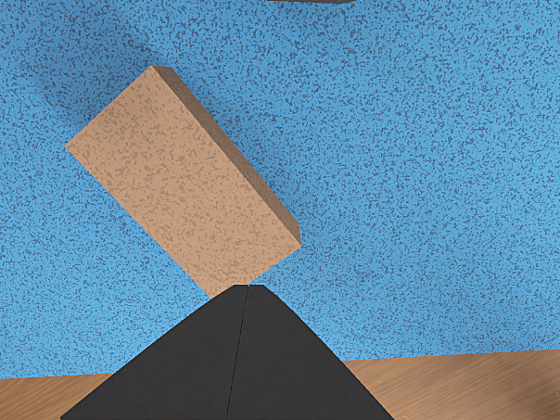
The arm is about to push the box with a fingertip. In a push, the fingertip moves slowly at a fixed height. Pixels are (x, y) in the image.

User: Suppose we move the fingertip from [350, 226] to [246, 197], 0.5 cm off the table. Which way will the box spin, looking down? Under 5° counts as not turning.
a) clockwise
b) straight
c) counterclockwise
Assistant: a
